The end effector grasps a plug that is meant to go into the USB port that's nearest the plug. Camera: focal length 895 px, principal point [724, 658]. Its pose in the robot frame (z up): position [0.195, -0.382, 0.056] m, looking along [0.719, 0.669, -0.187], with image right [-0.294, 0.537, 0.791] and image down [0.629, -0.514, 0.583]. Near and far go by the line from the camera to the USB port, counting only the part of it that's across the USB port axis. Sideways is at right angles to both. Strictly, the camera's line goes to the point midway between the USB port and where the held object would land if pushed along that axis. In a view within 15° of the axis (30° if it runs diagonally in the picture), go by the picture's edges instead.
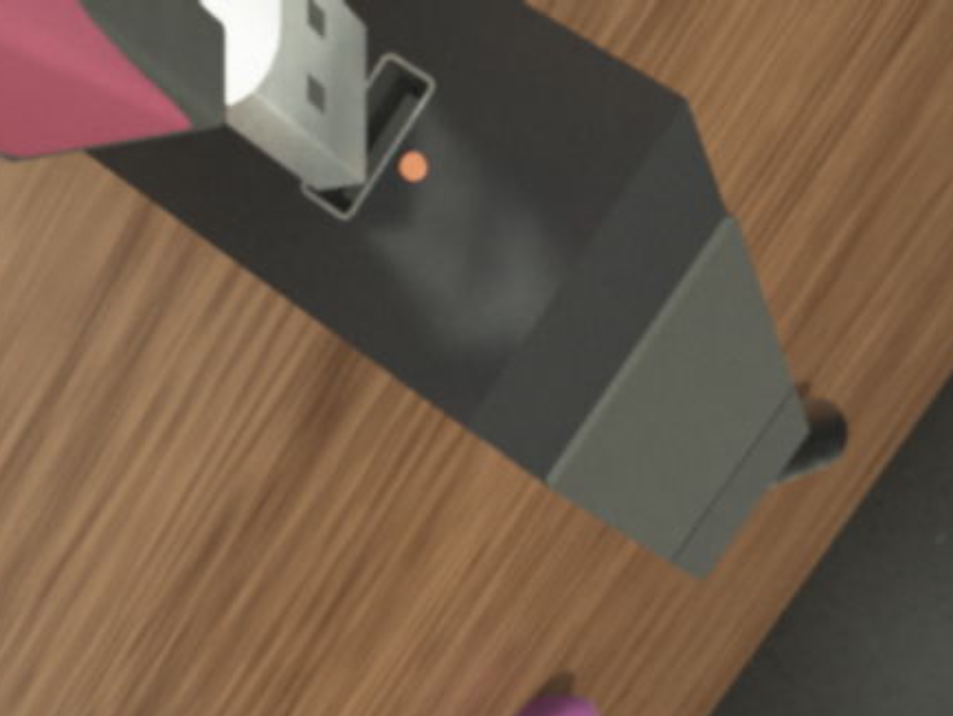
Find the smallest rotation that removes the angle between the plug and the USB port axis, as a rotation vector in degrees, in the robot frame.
[0, 0, -4]
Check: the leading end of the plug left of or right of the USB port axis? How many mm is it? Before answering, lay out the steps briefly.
Tip at [342, 109], USB port at [367, 136]
Gap along the axis ≈ 3.3 mm
Pushed straight in, it lands at [367, 136]
Its miss has a component of 0.0 px right
Scale that way ≈ 12.63 px/mm
Offset = 0.0 / 12.63 = 0.0 mm
Answer: 0.0 mm
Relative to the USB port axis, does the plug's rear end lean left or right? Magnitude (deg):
Left, 4 deg
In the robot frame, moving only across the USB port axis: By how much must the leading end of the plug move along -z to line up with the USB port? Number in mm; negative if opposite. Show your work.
Move right ≈ 0.0 mm, along [-0.72, 0.67, 0.19]
Move farther from the camera ≈ 0.0 mm, along [-0.14, 0.13, -0.98]
z: 0.0 × 0.19 + 0.0 × -0.98 = 0.0 mm
Answer: 0.0
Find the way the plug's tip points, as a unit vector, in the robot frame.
[0.63, 0.78, 0.01]
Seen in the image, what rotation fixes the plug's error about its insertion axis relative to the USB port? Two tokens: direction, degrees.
clockwise 36
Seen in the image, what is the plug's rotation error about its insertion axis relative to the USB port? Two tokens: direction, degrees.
anticlockwise 36
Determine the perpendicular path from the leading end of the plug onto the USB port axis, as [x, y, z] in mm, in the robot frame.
[0.0, 0.0, 0.0]
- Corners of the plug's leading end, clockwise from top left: [316, 36], [367, 26], [367, 184], [316, 192]
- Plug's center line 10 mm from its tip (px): [241, 18]
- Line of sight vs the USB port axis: 45 deg
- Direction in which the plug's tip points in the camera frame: [0.24, 0.00, 0.97]
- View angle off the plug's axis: 46 deg
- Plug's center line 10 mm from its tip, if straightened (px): [248, 10]
